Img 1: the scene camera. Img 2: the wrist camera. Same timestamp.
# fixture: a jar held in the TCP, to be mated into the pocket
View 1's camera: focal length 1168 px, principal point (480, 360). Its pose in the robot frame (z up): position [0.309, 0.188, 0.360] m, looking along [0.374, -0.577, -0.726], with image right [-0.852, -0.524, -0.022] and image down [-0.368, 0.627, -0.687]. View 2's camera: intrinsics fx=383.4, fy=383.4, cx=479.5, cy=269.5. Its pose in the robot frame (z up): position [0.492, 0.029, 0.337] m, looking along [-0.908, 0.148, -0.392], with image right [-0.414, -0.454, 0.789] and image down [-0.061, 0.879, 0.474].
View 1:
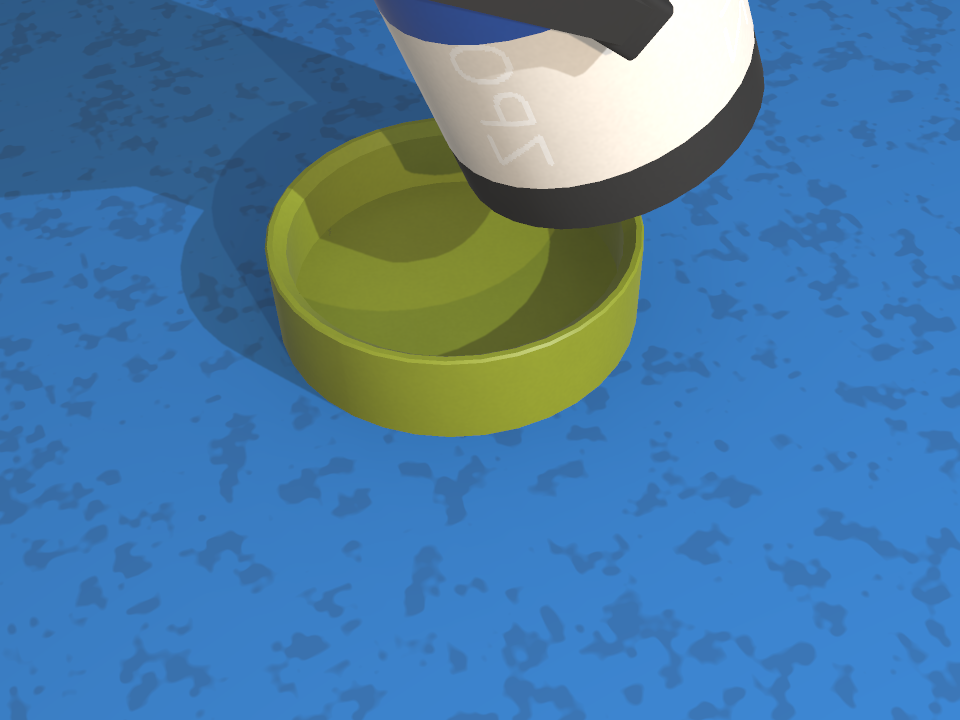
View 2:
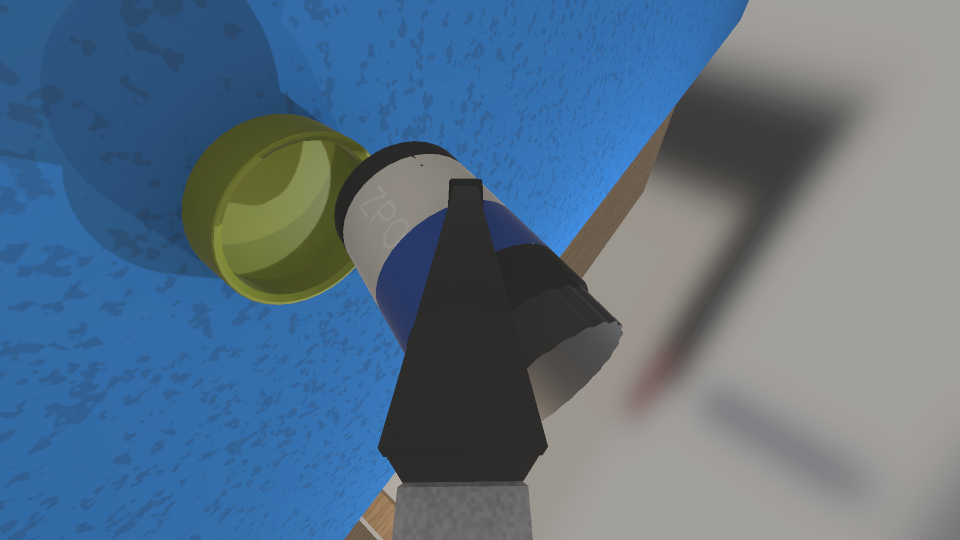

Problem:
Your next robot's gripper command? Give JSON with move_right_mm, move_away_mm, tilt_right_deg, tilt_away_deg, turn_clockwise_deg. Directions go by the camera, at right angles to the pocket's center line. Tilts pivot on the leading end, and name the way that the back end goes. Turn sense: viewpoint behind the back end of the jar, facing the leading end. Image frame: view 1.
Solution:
{"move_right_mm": -25.9, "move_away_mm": -7.8, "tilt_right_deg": 19, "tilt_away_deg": 5, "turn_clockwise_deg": 0}
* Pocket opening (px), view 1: (454, 225)
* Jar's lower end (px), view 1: (610, 121)
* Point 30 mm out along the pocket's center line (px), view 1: (446, 73)
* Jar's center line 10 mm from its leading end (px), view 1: (593, 75)
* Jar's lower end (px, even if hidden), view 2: (402, 204)
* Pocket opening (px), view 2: (314, 225)
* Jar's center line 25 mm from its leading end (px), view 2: (434, 245)
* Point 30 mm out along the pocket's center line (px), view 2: (373, 265)
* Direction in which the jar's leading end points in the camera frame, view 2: [-0.53, -0.64, 0.55]
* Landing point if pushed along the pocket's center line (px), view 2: (373, 187)
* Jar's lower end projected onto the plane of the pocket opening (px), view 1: (605, 197)
